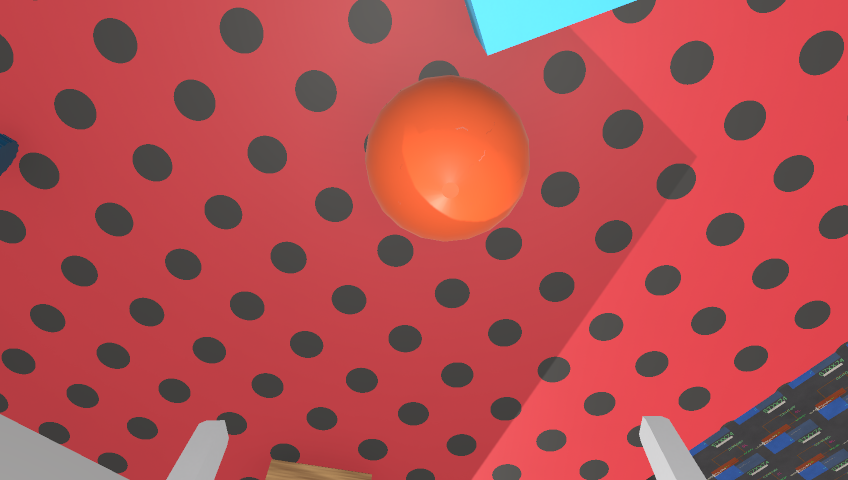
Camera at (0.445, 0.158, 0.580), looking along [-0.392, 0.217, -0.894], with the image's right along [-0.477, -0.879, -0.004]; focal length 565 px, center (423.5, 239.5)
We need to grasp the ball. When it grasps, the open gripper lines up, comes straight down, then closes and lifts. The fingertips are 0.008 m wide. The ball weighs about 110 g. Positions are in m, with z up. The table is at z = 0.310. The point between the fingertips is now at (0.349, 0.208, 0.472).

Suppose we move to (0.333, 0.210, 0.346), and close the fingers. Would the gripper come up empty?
Yes

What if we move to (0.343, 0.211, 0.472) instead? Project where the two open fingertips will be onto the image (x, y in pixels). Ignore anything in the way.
(230, 447) and (636, 444)

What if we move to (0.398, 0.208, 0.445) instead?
(146, 232) and (545, 227)
